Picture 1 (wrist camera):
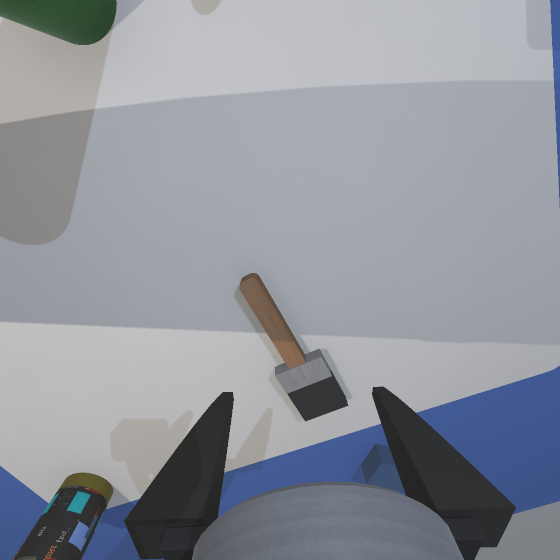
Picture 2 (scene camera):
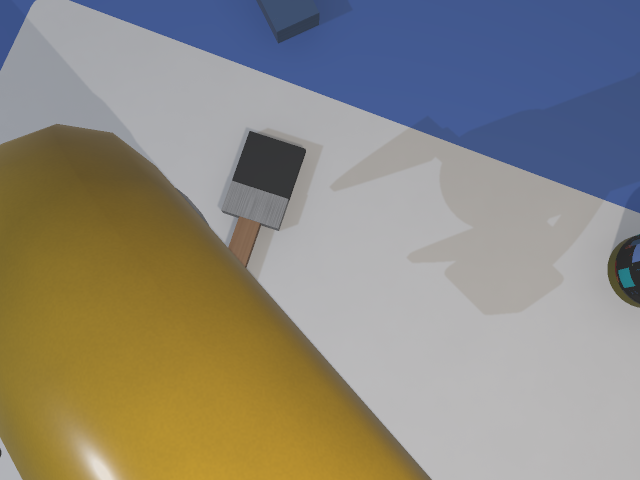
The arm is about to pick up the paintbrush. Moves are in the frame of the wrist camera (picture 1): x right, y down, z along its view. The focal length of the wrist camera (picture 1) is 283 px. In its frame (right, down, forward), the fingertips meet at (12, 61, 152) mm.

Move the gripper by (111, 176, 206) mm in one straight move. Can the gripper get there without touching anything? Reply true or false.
false

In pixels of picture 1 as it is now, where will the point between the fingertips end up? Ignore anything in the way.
(377, 466)

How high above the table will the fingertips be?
-5 mm

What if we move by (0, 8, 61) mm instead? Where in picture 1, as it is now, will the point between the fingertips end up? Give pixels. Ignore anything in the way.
(296, 371)

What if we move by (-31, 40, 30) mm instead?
(251, 437)
